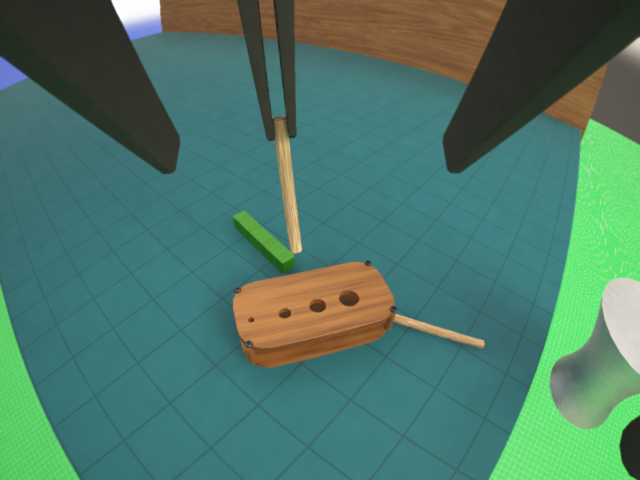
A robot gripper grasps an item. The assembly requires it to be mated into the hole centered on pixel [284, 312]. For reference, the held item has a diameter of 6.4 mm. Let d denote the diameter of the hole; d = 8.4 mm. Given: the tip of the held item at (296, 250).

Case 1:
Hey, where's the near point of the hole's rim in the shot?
(284, 318)

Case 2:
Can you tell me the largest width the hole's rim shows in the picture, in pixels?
13

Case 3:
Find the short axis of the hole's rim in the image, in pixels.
10

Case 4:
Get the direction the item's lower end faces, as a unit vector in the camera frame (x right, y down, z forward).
[0.08, 0.81, 0.58]

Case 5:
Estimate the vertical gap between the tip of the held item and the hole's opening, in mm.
56.9

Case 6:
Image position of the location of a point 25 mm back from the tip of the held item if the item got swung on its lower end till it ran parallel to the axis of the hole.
(295, 214)

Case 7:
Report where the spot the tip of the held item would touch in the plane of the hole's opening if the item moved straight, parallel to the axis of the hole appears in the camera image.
(297, 312)

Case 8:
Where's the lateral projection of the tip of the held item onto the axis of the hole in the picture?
(281, 251)

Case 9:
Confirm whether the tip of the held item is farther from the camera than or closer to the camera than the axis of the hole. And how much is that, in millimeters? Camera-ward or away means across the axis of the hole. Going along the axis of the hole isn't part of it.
0.2 mm farther

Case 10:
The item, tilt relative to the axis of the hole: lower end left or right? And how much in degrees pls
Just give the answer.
5.4 degrees right

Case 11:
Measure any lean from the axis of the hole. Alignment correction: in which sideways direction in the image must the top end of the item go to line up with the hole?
Right

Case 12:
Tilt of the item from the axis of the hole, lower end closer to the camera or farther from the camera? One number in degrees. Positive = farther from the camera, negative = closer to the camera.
-7.6

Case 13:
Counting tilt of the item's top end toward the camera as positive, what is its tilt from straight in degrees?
-7.6°
